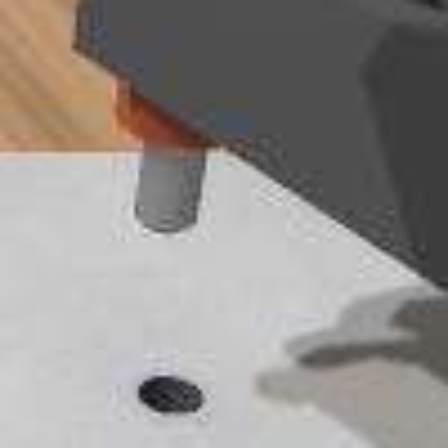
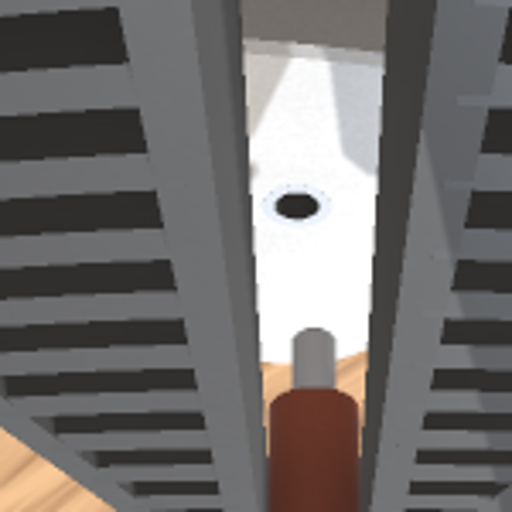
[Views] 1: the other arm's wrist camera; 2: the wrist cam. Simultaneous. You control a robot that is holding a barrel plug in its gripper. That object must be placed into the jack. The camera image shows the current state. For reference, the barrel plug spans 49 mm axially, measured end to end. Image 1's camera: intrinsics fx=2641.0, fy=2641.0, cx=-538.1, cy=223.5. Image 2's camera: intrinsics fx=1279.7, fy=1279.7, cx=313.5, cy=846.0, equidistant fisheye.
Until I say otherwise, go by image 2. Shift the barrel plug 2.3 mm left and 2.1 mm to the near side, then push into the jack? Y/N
Yes. It's already straight, so go ahead.
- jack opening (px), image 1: (170, 395)
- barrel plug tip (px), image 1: (164, 222)
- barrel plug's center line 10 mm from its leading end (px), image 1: (178, 125)
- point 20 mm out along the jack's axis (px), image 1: (198, 216)
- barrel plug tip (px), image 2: (314, 335)
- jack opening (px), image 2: (297, 205)
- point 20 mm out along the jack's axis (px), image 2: (296, 328)
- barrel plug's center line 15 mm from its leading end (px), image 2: (314, 437)
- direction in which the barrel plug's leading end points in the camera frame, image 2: [0.00, -0.99, 0.17]
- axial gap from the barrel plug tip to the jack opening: 19.7 mm
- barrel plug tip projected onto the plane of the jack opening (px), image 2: (314, 215)
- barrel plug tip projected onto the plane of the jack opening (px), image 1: (138, 399)
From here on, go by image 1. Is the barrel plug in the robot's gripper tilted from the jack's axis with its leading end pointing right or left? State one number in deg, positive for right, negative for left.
0
